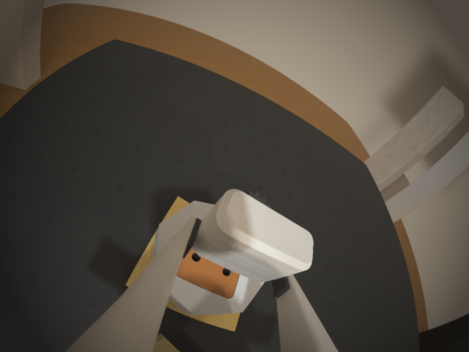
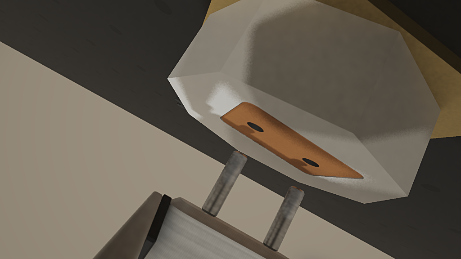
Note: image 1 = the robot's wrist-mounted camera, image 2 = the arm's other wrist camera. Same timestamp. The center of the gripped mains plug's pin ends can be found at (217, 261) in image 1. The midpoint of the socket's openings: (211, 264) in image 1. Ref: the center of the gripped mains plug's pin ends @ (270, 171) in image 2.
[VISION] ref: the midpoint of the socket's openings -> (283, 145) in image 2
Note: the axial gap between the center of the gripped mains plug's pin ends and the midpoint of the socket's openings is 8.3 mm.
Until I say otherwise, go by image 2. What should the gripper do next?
It's lined up and straight, so push it straight in.

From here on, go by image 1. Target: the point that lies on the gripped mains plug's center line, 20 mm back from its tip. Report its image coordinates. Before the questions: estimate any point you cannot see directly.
(236, 251)

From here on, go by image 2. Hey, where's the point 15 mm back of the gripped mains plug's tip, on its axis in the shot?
(243, 222)

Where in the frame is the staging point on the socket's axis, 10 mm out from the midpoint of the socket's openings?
(267, 177)

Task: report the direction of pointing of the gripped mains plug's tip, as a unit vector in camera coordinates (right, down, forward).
[0.48, -0.84, 0.23]

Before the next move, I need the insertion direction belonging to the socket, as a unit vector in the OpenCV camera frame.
[0.49, -0.84, 0.23]

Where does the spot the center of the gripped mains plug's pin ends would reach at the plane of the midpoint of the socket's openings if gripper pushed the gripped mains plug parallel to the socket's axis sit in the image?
(283, 145)

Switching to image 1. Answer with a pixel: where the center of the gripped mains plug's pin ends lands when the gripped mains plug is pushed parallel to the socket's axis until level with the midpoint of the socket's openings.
(211, 264)
